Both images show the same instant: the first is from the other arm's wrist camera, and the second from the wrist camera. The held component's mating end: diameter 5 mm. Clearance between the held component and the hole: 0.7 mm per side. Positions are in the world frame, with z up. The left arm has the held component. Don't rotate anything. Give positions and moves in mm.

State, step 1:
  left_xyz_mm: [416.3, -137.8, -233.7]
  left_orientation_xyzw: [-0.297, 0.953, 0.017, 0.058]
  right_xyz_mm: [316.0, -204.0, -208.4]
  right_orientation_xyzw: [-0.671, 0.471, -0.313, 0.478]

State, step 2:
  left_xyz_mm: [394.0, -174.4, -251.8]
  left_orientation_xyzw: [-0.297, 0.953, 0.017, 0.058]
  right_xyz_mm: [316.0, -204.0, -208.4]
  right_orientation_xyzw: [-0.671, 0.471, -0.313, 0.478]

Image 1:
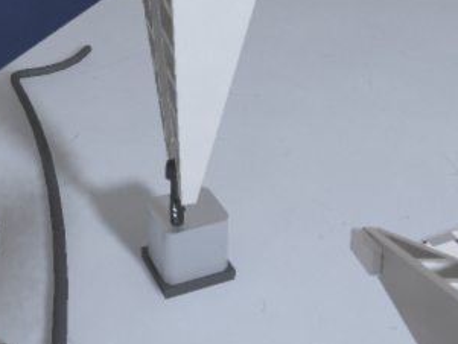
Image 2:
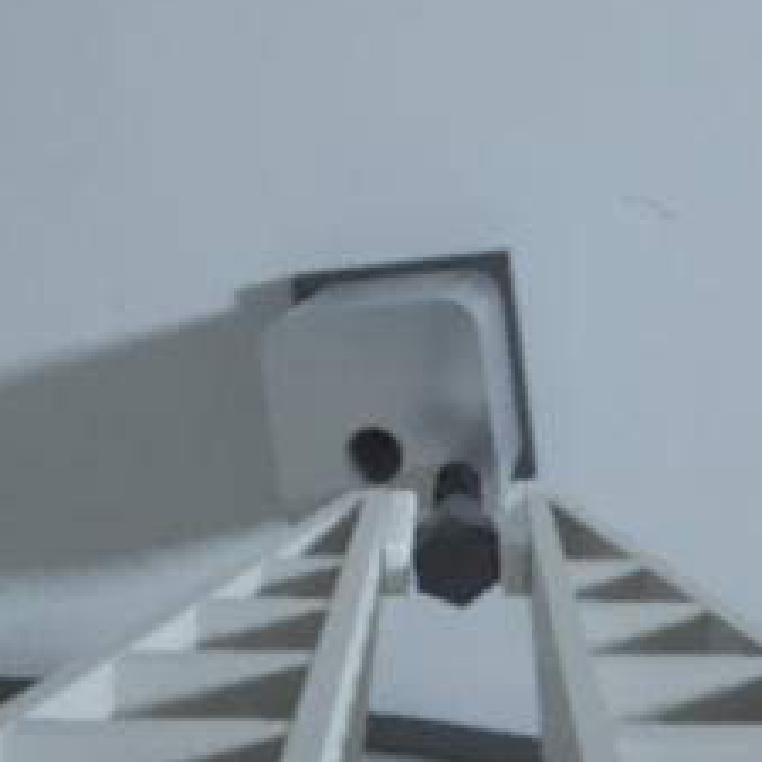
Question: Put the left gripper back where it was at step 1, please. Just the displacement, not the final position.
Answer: [22.3, 36.6, 18.1]
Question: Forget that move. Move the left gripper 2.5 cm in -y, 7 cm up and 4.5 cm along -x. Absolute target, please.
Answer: [349.0, -199.4, -181.8]
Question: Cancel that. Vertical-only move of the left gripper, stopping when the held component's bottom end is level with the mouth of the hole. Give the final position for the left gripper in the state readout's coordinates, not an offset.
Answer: [394.0, -174.4, -253.1]
